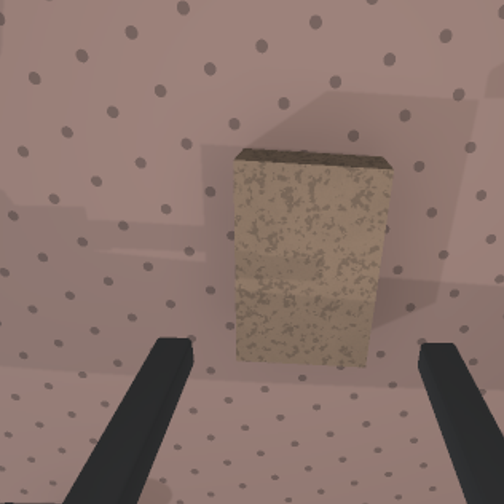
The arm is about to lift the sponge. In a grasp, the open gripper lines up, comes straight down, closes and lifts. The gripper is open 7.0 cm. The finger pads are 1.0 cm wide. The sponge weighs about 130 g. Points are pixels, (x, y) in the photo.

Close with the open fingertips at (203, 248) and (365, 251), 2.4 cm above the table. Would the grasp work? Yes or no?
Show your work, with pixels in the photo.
Way in: a finger hits the sponge at (368, 245).
Answer: No
